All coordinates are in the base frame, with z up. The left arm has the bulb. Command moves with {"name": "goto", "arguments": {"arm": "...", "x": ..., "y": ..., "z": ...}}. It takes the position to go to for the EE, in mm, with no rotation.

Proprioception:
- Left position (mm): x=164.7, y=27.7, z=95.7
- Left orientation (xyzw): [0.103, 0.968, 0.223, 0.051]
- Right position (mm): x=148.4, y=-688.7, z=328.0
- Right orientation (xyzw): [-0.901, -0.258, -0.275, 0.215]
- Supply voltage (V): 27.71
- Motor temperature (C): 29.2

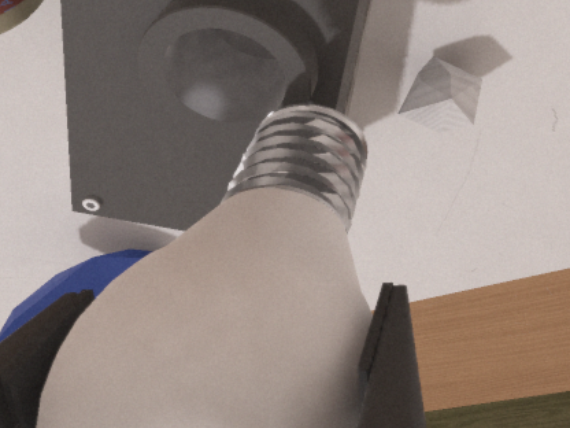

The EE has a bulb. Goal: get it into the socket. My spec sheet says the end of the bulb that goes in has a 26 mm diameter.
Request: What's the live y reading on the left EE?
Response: 27.7
